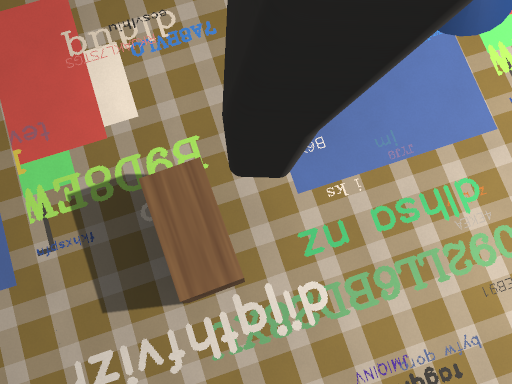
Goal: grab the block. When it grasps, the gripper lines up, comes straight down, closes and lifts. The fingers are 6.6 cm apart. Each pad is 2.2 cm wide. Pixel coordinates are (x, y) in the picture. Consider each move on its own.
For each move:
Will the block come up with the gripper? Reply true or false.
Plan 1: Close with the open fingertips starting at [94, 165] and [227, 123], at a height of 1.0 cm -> false
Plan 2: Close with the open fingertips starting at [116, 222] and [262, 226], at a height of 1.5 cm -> true
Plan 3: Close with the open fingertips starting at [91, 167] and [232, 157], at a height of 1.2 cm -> false
